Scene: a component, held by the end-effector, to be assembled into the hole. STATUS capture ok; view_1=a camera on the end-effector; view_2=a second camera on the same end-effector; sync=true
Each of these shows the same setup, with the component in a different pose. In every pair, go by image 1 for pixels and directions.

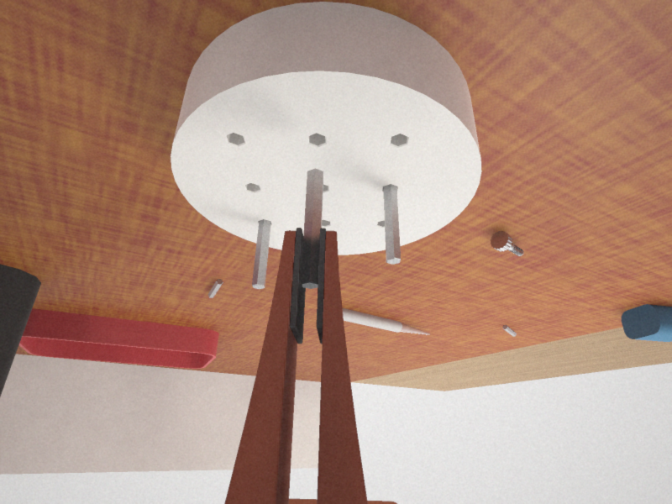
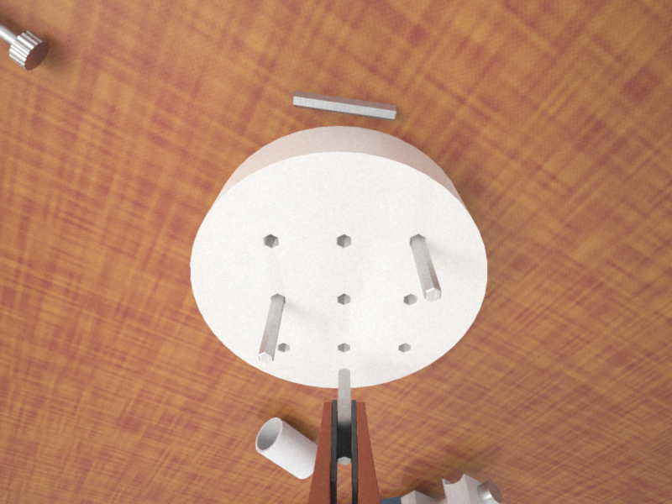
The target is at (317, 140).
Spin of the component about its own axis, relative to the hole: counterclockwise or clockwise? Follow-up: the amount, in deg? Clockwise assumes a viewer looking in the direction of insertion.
0°
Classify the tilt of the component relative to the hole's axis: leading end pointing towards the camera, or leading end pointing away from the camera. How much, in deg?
0°
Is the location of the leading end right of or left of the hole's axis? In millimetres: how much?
0 mm
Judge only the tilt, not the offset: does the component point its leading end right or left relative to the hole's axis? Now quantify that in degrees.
0°
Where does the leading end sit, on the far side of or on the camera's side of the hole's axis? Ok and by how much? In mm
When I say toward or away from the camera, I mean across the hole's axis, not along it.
0 mm
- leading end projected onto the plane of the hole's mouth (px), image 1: (317, 140)
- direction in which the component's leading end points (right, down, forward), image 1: [0.01, -0.91, 0.42]

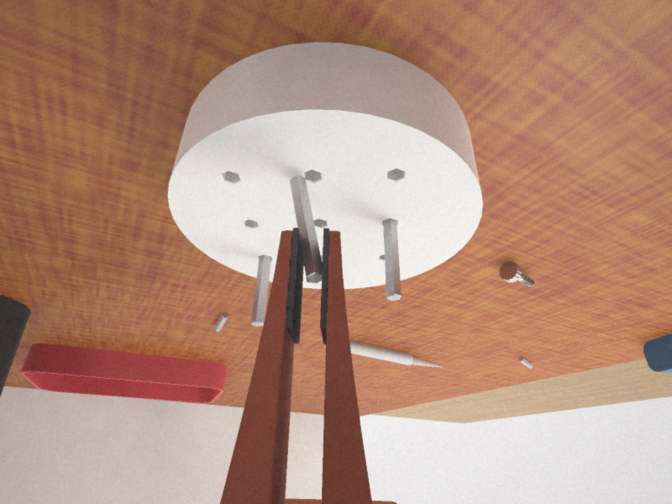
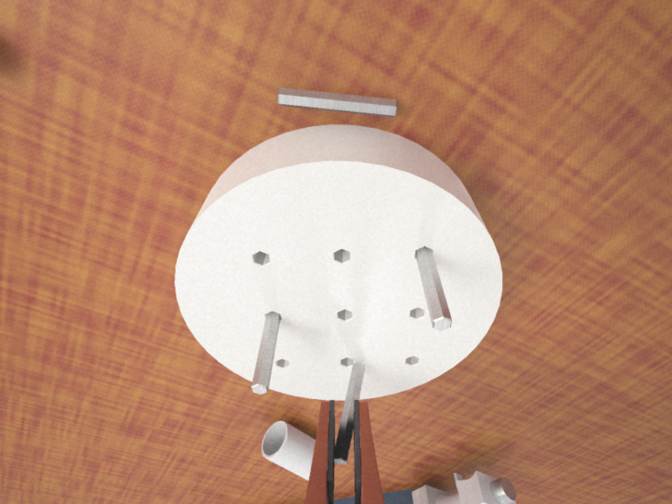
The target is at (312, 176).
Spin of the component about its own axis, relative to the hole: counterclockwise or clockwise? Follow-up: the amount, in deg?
clockwise, 2°
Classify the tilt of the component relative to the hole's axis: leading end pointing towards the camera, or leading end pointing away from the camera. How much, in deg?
away, 8°
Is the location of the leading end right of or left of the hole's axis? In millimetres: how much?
left, 4 mm
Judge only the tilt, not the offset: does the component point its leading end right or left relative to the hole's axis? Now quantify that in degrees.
left, 11°
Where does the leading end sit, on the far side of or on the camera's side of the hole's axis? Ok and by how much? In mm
far side, 1 mm
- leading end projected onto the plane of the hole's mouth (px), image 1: (297, 176)
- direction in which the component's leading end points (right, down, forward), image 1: [-0.19, -0.80, 0.57]

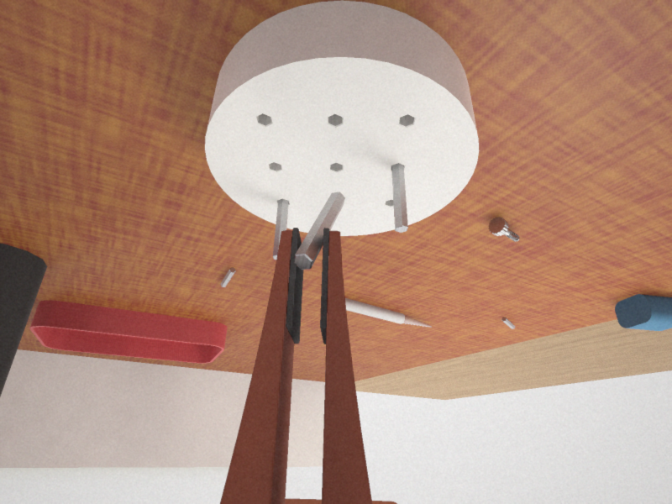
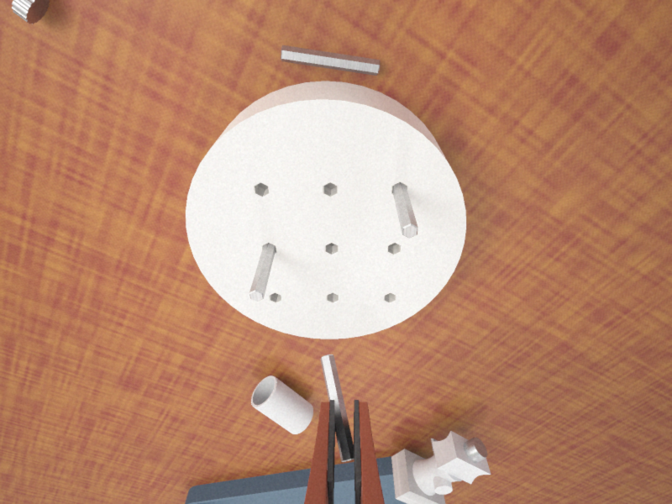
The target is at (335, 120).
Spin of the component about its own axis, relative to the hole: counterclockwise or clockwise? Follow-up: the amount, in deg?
clockwise, 10°
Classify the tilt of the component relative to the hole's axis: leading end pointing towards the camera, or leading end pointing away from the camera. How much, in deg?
away, 28°
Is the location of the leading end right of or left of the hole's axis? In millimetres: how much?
right, 1 mm
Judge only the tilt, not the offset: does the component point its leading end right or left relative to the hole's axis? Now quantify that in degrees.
right, 14°
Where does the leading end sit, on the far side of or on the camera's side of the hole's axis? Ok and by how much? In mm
0 mm
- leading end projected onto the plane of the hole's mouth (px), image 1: (339, 121)
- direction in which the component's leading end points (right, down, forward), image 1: [0.24, -0.56, 0.80]

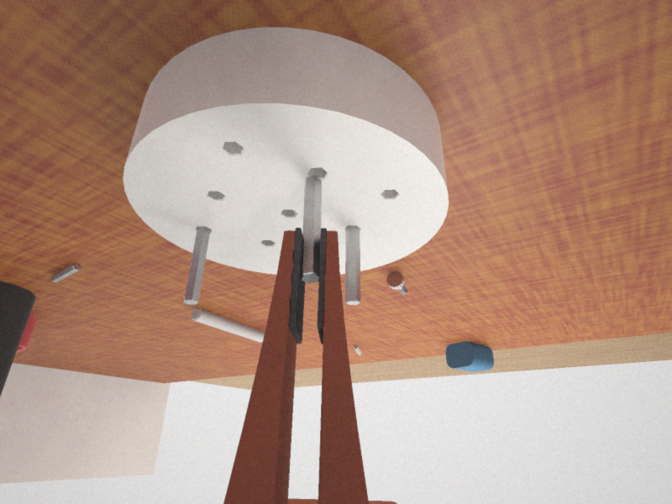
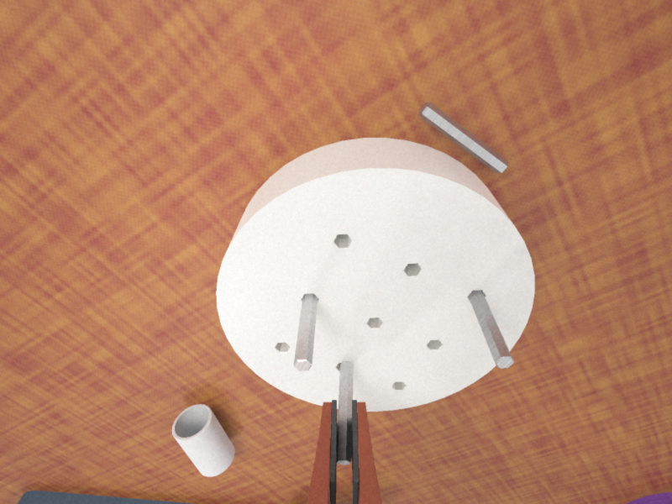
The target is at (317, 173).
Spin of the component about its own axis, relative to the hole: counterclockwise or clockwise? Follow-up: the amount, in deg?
counterclockwise, 10°
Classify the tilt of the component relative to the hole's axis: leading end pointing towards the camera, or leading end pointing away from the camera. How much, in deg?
away, 12°
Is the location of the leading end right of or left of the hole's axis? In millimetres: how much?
left, 1 mm
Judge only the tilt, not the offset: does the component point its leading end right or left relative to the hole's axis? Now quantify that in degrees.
left, 1°
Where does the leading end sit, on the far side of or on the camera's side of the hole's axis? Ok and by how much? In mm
far side, 3 mm
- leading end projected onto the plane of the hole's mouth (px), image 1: (313, 179)
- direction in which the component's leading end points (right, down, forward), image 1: [-0.02, -0.80, 0.60]

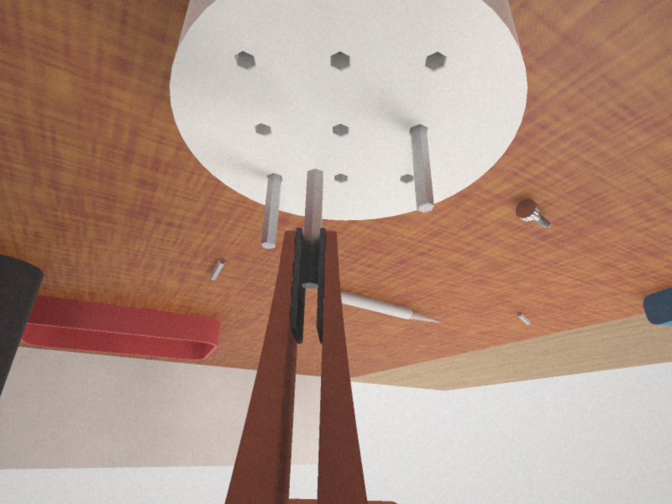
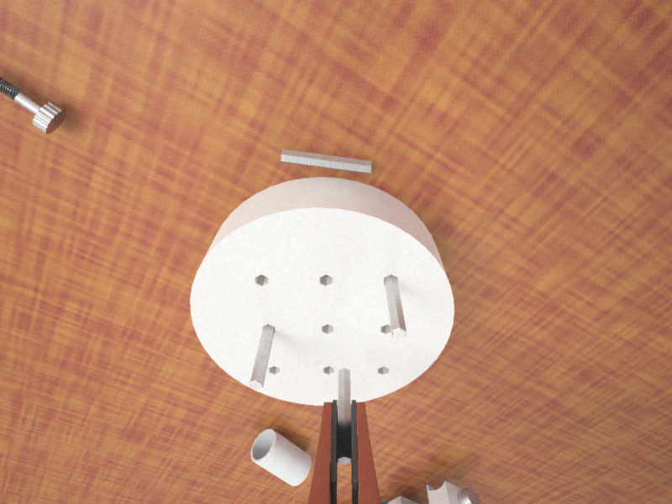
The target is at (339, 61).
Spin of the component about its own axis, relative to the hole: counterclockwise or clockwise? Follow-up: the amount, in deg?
0°
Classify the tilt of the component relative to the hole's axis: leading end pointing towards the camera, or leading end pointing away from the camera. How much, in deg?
0°
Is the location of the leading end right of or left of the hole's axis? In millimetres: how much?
left, 5 mm
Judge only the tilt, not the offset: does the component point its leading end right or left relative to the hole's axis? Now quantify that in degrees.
0°
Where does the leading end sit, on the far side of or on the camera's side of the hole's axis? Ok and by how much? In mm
far side, 20 mm
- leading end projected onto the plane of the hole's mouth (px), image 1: (317, 122)
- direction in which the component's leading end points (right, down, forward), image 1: [0.01, -0.91, 0.42]
